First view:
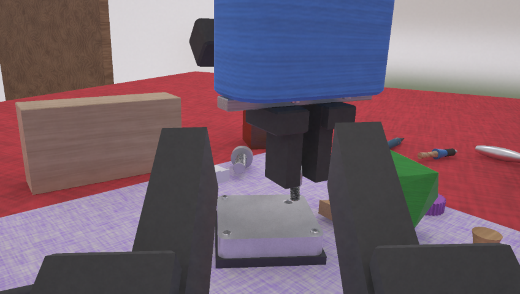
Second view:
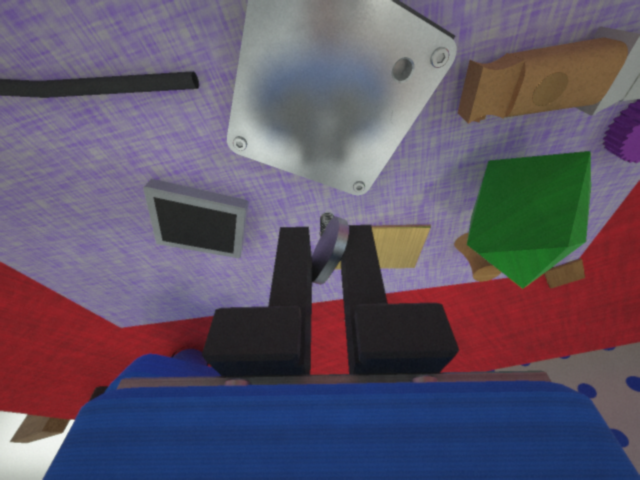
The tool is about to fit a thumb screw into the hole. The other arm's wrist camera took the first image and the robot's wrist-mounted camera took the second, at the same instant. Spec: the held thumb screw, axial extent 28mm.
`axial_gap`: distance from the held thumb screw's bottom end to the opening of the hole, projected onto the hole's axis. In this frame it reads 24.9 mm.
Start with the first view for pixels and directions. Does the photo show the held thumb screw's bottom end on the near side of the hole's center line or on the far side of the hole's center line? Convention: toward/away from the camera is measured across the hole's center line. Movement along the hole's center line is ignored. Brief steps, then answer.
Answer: The first view: tip at [294, 199], hole at [288, 201]
The second view: tip at [327, 217], hole at [403, 70]
Let g be the gap along the axis, d the offset away from the first view's camera, and s the offset to the right in the first view
s ≈ 4.3 mm
In the first view it looks 1.5 mm out along the axis: 0.91 g + 0.41 d = 1.5
In the second view it looks -51.0 mm across the axis (right is positive): 1.0 d + 0.07 s = -51.0
Solving: g = 24.8 mm, d = -51.3 mm
Final answer: Near side
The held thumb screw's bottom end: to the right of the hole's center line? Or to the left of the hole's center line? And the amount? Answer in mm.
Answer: Right, 4.3 mm
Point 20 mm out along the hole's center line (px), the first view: [289, 176]
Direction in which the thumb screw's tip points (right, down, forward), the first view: [0.02, 0.97, 0.25]
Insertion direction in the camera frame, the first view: [-0.04, 0.96, 0.29]
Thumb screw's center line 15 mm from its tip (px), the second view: [327, 243]
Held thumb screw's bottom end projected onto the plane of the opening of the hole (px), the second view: [326, 182]
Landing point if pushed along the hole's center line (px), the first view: [292, 236]
